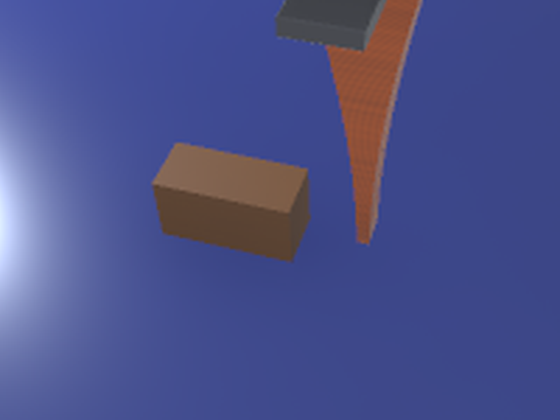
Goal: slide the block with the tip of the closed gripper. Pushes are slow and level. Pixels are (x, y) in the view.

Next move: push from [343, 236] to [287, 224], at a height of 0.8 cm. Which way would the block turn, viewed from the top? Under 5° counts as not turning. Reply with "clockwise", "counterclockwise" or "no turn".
no turn

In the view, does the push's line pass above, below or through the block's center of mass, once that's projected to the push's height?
Through it
